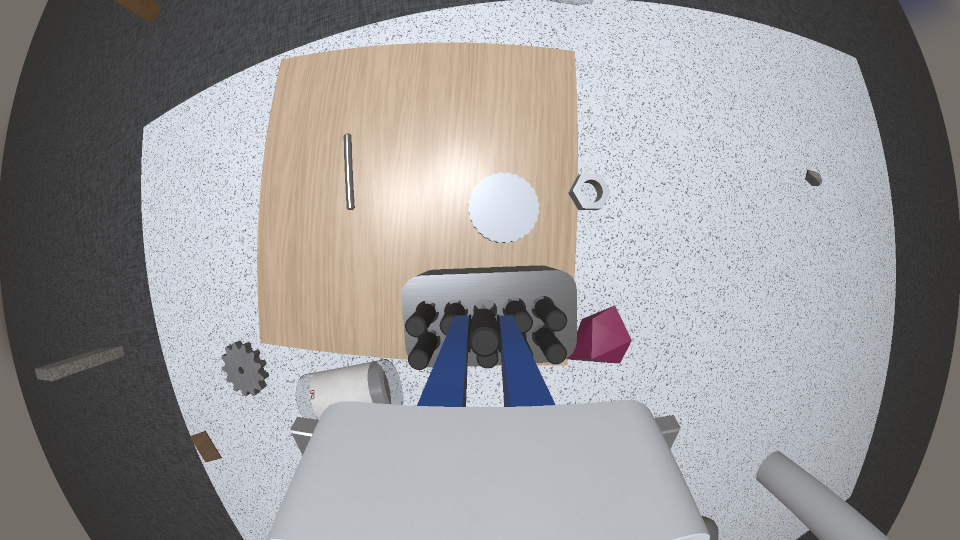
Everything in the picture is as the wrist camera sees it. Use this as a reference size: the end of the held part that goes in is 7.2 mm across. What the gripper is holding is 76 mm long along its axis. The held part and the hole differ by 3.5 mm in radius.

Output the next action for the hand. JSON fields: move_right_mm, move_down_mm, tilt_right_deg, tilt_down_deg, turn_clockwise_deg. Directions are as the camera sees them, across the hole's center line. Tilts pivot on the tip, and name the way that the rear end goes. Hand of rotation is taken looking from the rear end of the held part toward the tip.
{"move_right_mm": 1.4, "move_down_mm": 4.4, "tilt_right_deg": 0, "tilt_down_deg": 0, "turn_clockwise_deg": 0}
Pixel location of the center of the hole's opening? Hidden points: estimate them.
(485, 310)
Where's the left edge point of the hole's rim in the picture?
(473, 310)
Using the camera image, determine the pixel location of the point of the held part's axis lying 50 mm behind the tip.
(484, 325)
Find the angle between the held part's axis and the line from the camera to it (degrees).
10°
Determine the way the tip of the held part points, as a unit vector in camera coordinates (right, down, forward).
[0.00, -0.07, 1.00]
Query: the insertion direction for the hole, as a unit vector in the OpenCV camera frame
[0.00, -0.07, 1.00]
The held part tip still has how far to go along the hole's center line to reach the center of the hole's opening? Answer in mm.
Hard to tell when looking along the axis: roughly 0 to 18 mm. A side view would settle it.
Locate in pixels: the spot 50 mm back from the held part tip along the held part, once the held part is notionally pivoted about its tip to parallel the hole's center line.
(484, 325)
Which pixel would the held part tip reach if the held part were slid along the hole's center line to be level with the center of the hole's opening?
(482, 303)
